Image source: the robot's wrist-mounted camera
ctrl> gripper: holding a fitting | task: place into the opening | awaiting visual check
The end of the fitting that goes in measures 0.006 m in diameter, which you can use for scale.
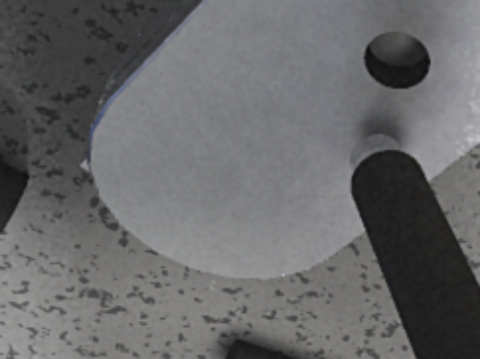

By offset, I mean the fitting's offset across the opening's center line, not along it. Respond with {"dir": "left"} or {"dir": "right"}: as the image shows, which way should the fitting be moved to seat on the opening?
{"dir": "right"}

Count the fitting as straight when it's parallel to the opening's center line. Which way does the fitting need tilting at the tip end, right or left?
Right

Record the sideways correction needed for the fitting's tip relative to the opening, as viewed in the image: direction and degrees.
Right, 15.2°

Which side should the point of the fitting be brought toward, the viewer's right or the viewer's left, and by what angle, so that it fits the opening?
The viewer's right, 15.2°

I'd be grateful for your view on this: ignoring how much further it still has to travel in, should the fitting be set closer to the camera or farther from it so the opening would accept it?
closer

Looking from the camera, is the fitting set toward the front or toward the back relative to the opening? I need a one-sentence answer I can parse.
It is set toward the back.

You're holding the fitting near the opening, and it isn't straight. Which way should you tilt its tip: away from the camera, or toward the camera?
toward

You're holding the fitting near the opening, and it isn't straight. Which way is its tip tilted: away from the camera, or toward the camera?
away
